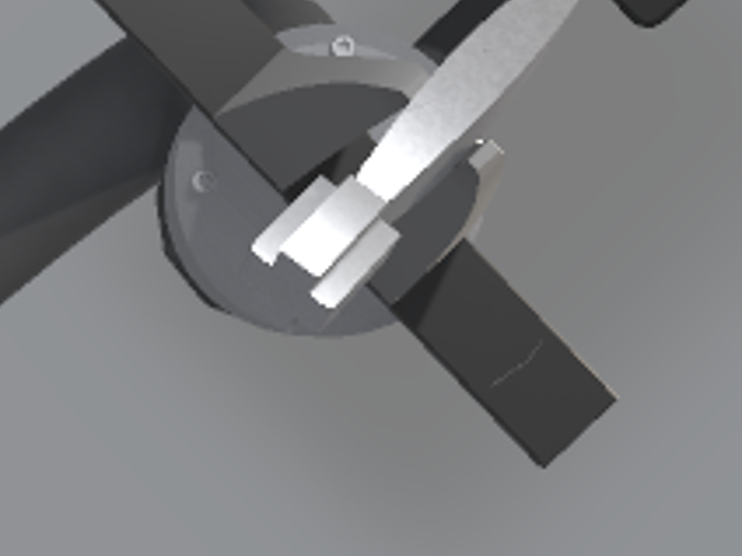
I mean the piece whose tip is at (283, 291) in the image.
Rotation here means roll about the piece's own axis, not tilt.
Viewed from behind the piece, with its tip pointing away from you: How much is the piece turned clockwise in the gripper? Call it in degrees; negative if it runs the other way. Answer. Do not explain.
14.9
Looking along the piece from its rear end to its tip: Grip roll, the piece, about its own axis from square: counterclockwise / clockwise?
Clockwise
